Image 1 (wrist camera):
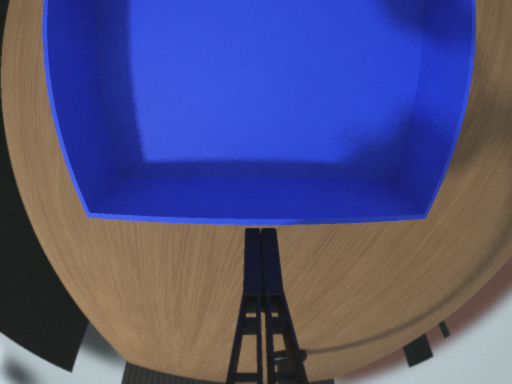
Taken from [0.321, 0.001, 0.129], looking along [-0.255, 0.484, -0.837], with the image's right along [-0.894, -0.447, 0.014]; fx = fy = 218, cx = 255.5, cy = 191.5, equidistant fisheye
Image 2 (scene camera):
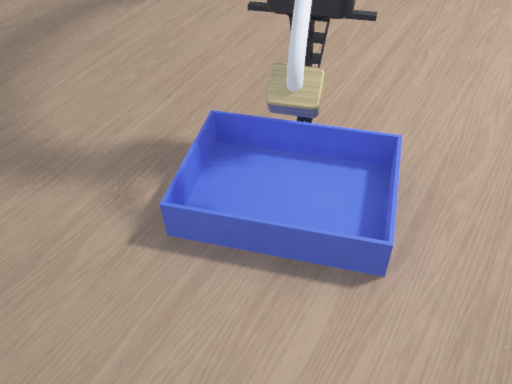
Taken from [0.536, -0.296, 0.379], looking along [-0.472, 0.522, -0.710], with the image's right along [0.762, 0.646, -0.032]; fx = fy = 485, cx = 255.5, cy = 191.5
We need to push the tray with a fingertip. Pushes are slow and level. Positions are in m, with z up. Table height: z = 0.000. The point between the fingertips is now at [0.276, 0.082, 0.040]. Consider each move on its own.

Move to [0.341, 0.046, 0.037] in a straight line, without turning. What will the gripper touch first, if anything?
The tray

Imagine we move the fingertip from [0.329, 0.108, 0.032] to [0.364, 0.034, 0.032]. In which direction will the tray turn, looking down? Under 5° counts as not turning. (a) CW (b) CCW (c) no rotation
a

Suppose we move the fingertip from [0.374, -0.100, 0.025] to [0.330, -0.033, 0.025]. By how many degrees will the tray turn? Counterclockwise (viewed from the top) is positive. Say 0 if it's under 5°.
0

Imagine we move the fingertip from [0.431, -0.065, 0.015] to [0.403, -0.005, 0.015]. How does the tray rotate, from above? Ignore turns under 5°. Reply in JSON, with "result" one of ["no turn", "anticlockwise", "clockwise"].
{"result": "anticlockwise"}

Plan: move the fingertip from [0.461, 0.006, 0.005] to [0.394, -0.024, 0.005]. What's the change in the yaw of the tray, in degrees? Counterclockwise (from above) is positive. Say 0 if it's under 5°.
-9

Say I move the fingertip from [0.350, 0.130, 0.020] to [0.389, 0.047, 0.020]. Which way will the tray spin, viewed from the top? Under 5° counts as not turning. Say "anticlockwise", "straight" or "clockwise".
clockwise

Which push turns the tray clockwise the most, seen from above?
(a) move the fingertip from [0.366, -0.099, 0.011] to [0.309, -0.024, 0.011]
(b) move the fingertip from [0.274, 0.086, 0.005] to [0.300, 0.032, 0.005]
(a)
